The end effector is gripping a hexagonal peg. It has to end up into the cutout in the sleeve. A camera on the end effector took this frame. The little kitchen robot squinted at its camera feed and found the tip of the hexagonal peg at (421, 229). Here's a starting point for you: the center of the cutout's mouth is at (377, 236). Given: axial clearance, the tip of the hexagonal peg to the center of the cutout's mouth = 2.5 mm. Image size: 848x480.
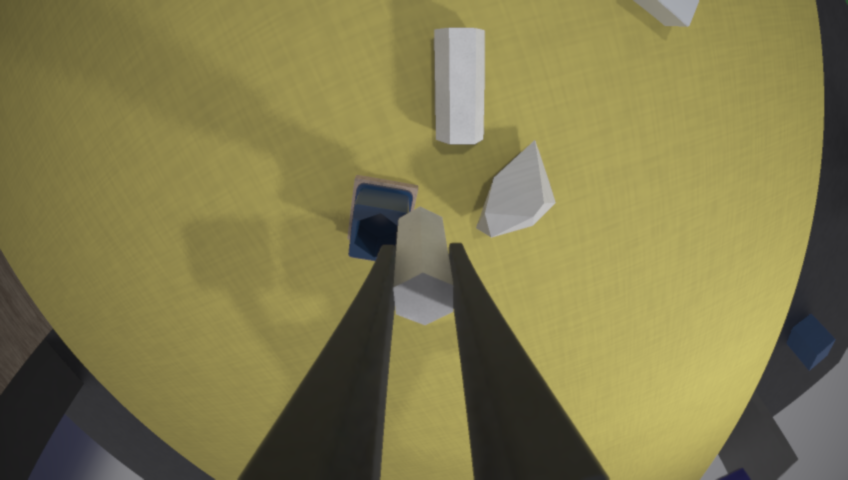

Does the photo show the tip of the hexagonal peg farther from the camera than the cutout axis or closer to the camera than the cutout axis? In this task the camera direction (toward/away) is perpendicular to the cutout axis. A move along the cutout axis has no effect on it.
Closer
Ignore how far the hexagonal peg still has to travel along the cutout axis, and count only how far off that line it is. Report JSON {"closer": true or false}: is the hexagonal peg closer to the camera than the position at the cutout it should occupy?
{"closer": true}
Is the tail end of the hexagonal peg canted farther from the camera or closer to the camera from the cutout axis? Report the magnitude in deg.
0 deg
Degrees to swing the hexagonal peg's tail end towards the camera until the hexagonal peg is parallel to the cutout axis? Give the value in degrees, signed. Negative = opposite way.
0
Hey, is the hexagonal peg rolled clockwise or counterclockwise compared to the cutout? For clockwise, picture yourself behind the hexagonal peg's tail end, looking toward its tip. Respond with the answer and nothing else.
Counterclockwise
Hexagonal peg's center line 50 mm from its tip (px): (423, 294)
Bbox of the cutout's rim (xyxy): [354, 214, 400, 256]
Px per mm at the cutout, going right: 2.1
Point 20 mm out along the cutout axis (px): (373, 258)
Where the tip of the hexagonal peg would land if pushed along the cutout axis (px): (420, 226)
